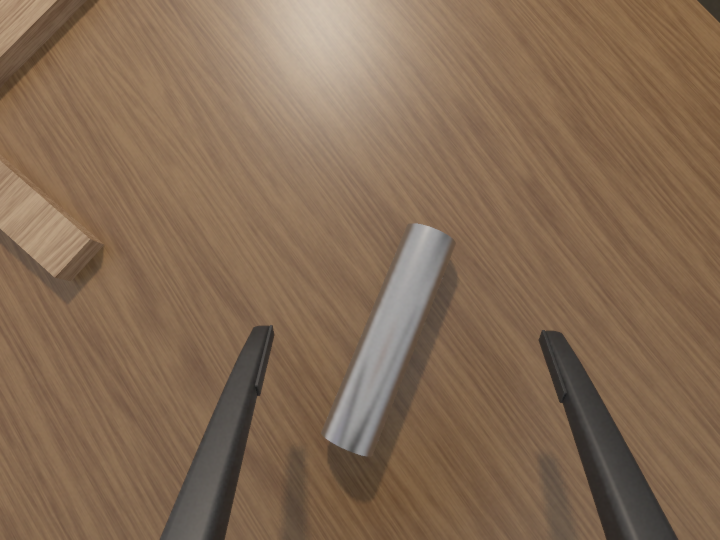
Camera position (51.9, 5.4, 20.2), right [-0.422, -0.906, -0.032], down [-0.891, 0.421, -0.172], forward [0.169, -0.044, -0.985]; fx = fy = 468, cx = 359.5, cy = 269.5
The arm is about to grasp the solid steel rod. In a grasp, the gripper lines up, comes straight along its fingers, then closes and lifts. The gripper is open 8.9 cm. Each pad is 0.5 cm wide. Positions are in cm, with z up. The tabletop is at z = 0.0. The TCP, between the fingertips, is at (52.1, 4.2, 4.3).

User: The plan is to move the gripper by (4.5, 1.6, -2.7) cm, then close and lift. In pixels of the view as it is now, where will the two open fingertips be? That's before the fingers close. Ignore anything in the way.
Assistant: (208, 249) and (426, 252)

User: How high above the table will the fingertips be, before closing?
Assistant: 1.7 cm

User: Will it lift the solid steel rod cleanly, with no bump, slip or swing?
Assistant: No

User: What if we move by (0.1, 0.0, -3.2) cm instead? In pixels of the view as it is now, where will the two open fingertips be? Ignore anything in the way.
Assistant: (291, 331) and (512, 335)

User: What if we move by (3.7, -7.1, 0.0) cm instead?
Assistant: (412, 151) and (666, 152)

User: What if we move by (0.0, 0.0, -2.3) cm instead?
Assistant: (286, 332) and (518, 336)
